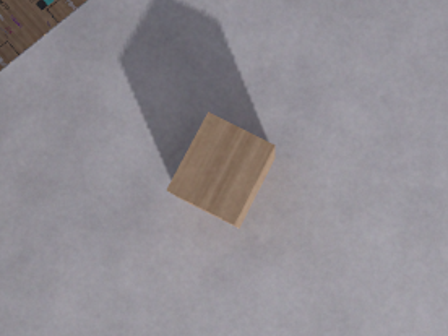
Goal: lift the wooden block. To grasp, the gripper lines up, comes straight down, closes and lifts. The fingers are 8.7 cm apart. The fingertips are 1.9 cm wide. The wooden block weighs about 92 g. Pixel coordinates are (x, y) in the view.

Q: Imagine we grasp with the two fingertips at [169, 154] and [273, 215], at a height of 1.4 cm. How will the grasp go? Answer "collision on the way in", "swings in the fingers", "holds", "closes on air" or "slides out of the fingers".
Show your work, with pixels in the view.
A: Way in: clear.
The fingers overlap it by 3.8 cm from their tips.
Width at the pads: 5.0 cm
Once gripped, the pads press on it head-on.
Weight: about 92 g
Center of mass: [224, 173], 0.7 cm horizontally from the middle of where it's gripped
The pads can hold that.
Answer: holds
